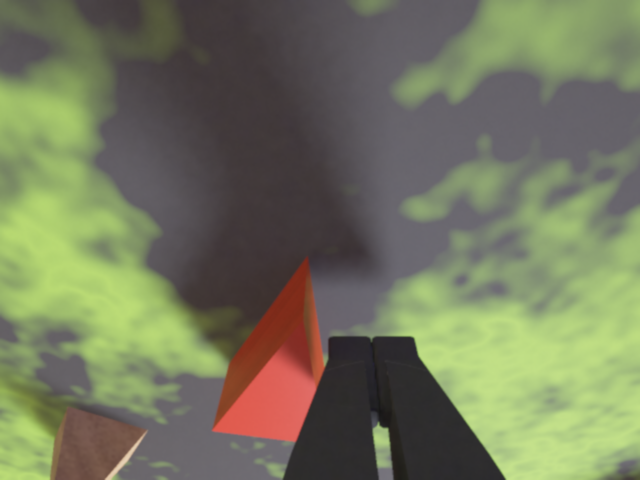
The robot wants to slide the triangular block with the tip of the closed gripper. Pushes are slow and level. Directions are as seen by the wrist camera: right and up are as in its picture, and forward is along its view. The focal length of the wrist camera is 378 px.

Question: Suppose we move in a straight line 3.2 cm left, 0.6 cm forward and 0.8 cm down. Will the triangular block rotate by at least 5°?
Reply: Yes.
